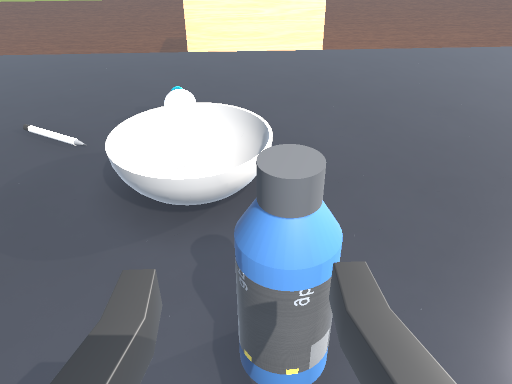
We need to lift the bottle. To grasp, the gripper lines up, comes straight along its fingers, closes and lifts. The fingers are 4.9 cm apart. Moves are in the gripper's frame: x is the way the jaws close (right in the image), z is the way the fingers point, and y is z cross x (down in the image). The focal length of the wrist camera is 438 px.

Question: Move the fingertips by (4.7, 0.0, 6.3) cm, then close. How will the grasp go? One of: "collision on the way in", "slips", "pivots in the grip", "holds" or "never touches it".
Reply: collision on the way in
